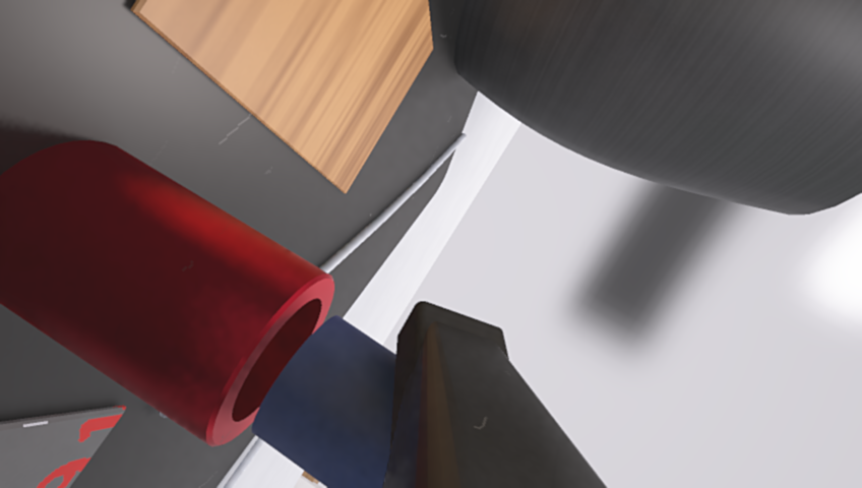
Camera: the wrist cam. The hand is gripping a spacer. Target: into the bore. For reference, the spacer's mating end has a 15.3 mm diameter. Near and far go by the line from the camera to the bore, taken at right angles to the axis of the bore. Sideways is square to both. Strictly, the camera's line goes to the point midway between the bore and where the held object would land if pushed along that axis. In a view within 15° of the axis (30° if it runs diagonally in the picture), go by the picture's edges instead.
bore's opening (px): (281, 358)
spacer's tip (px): (299, 372)
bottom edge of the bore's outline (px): (236, 421)
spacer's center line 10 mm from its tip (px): (371, 423)
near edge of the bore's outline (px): (265, 347)
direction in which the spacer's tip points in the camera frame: [-0.84, -0.53, 0.13]
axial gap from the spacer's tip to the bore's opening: 2.5 mm
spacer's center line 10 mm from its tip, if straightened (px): (373, 419)
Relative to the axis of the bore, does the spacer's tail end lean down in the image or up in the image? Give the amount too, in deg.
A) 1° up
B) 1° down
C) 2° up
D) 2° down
D
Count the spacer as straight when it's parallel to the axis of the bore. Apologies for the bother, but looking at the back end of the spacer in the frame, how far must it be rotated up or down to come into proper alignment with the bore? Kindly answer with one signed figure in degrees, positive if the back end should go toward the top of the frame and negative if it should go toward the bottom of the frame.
+2°
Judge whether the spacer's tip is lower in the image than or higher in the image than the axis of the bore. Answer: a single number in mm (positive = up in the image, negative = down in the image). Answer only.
-0.3
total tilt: 2°
